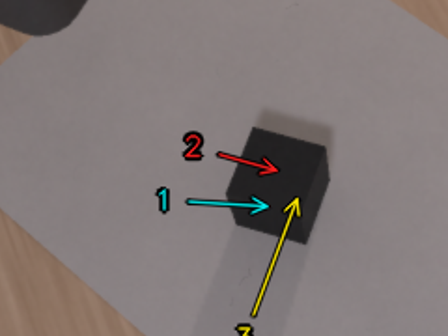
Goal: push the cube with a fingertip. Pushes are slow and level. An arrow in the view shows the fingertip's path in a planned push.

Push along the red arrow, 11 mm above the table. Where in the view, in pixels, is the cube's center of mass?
[279, 186]

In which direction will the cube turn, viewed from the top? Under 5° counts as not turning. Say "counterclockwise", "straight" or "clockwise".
clockwise
